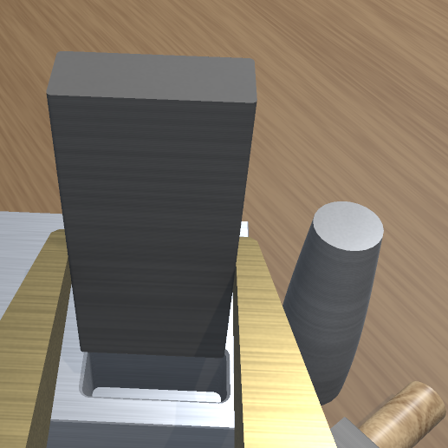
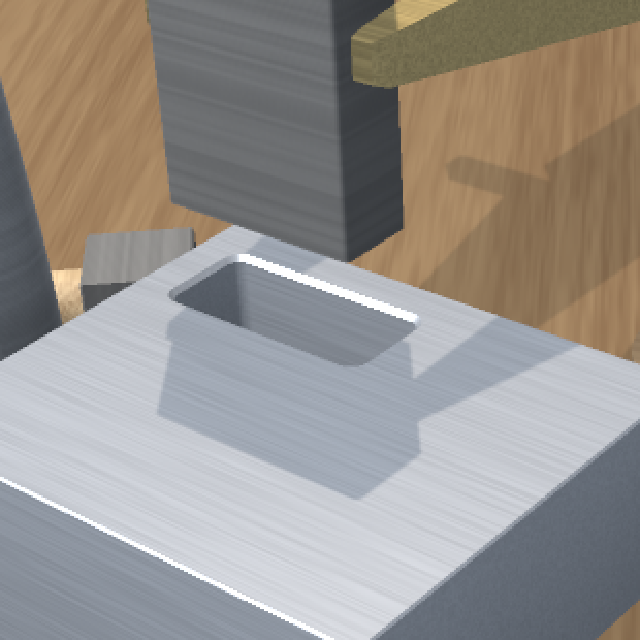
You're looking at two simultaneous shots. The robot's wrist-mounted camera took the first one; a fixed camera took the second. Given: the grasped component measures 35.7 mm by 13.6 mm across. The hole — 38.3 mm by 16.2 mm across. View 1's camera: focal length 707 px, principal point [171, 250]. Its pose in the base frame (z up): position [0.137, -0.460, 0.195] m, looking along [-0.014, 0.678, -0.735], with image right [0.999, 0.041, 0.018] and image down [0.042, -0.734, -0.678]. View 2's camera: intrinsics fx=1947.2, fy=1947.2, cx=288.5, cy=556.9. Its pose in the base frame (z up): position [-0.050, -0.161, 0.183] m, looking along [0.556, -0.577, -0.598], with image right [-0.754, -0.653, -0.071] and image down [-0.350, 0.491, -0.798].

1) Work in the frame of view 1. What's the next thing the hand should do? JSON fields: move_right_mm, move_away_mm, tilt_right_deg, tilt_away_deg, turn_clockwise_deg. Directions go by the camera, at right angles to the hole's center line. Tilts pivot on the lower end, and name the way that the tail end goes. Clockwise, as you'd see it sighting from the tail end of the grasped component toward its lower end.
{"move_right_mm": 0.6, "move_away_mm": -0.7, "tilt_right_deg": 0, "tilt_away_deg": 0, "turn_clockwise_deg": 0}

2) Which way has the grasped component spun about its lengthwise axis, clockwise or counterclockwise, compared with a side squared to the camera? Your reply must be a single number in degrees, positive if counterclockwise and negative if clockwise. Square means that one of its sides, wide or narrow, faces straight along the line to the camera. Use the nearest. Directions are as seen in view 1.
-3

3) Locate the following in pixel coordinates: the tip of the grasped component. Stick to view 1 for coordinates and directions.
[153, 332]

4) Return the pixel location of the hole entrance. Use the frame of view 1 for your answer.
[155, 371]

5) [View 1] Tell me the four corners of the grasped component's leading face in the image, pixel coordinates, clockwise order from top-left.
[86, 308], [223, 314], [224, 358], [79, 351]

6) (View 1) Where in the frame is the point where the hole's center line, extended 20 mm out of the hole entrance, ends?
[155, 326]

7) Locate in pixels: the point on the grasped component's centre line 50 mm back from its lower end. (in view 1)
[153, 184]

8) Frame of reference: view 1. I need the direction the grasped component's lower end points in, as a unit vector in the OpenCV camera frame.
[-0.02, 0.68, 0.73]

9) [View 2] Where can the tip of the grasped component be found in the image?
[285, 214]

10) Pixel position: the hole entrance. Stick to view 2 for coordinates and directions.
[292, 307]

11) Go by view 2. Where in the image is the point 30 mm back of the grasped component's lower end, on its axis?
[269, 21]

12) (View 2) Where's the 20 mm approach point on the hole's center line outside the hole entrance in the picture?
[283, 190]

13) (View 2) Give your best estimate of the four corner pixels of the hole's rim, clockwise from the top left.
[167, 295], [236, 254], [422, 320], [354, 366]

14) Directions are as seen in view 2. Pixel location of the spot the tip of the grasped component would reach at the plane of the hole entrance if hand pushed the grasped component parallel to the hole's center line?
[292, 310]

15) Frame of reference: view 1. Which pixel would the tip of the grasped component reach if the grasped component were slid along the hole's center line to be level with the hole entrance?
[153, 369]
